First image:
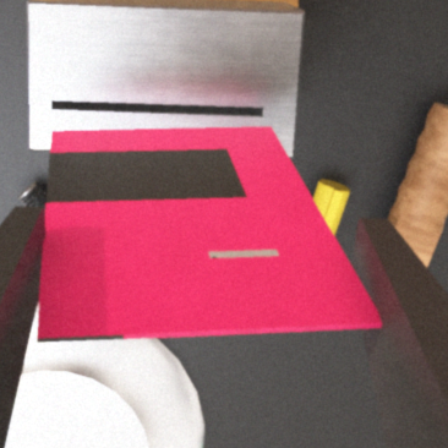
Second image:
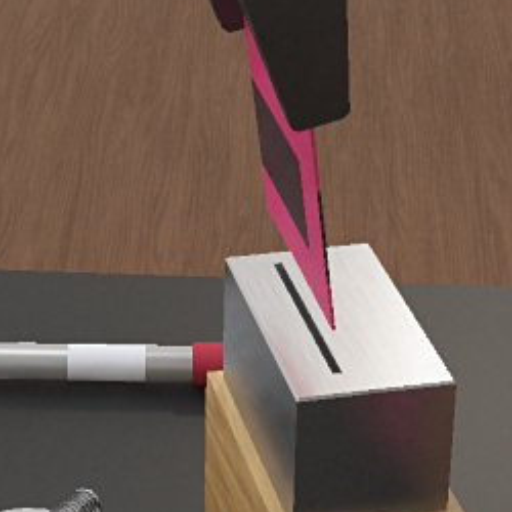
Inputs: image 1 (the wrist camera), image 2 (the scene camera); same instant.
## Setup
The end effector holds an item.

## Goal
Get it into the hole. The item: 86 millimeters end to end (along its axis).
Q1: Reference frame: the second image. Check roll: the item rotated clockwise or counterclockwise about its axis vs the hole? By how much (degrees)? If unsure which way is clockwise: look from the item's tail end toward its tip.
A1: 1° counterclockwise
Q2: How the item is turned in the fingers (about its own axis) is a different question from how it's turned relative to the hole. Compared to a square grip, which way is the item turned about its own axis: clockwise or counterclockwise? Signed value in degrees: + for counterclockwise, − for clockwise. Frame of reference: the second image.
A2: 0
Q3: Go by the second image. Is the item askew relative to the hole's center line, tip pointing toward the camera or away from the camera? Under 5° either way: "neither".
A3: Away
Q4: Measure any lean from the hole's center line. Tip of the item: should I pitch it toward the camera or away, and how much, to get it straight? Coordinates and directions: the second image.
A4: Toward, 8°
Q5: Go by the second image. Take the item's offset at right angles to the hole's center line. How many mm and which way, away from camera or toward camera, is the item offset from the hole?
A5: 2.1 mm toward the camera.
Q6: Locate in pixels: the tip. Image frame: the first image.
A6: (162, 129)
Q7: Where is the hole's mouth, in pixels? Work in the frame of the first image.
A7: (157, 108)
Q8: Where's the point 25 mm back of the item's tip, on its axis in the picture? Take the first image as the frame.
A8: (173, 171)
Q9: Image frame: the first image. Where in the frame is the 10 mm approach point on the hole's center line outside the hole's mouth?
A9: (157, 116)
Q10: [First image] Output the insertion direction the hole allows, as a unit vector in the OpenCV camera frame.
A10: [-0.02, -0.25, 0.97]
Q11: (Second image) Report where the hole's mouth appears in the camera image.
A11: (306, 315)
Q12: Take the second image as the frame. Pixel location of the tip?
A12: (300, 267)
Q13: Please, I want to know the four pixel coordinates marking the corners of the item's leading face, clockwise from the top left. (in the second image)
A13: (269, 211), (272, 210), (334, 327), (330, 328)
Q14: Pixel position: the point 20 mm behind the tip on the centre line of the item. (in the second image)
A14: (292, 200)
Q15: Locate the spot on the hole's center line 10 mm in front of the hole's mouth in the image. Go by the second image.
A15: (307, 280)
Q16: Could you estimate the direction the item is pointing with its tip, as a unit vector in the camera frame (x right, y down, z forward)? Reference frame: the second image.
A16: [0.12, 0.81, 0.57]
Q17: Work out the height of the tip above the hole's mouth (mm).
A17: 14.7
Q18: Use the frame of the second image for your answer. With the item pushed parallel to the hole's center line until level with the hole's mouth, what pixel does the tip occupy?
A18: (298, 319)
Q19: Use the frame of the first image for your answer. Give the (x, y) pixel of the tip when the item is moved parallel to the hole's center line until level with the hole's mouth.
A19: (163, 117)
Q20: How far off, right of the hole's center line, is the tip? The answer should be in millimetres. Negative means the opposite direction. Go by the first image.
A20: 1.4
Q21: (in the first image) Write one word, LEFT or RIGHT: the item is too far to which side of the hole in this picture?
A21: RIGHT
